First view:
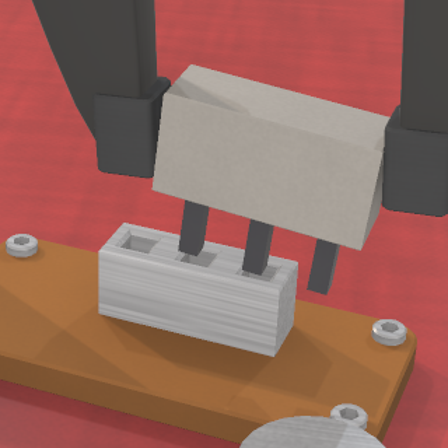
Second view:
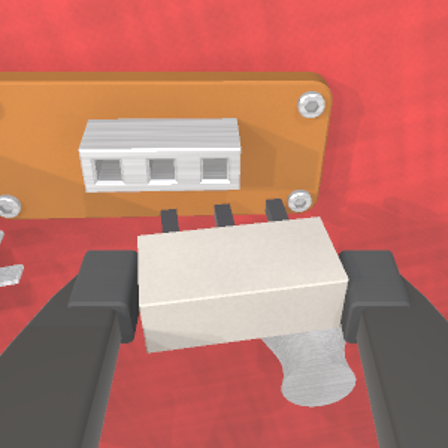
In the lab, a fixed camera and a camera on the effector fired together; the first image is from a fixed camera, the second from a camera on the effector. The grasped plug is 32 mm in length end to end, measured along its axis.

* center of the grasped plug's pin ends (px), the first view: (254, 267)
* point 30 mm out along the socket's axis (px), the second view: (154, 262)
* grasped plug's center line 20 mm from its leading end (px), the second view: (235, 271)
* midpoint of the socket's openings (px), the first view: (198, 254)
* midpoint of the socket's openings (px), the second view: (162, 171)
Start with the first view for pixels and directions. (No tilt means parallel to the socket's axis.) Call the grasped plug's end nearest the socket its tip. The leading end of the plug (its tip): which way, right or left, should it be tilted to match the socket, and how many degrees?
Right, 5°
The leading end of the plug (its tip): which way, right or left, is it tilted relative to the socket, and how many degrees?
Left, 5°
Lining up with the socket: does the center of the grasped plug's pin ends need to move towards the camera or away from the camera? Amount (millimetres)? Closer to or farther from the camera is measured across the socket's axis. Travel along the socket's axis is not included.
11.5 mm away
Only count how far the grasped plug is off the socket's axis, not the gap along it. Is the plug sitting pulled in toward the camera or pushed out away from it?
Pulled in toward the camera, 11.5 mm.
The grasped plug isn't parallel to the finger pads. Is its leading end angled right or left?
left
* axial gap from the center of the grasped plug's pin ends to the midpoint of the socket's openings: 4.9 mm
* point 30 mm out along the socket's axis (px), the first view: (204, 108)
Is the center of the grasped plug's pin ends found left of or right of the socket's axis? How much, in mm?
10.2 mm right
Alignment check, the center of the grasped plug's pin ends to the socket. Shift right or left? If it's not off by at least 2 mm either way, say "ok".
left
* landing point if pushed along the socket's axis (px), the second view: (220, 197)
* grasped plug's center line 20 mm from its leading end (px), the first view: (271, 170)
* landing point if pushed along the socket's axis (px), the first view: (252, 291)
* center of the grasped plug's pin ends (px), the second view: (221, 210)
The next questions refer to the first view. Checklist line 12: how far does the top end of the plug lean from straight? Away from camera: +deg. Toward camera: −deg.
-2°
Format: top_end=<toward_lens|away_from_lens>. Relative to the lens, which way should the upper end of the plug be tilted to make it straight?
top_end=away_from_lens
